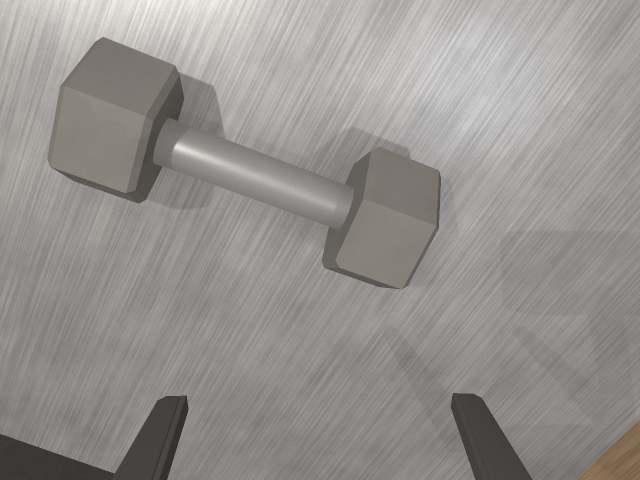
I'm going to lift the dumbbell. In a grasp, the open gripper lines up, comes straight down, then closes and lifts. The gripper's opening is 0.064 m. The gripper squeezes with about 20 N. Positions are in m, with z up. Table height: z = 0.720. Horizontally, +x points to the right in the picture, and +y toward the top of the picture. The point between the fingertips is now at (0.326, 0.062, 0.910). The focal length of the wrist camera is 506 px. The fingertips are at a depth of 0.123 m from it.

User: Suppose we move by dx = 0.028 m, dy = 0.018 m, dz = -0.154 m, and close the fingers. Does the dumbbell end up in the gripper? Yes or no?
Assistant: No
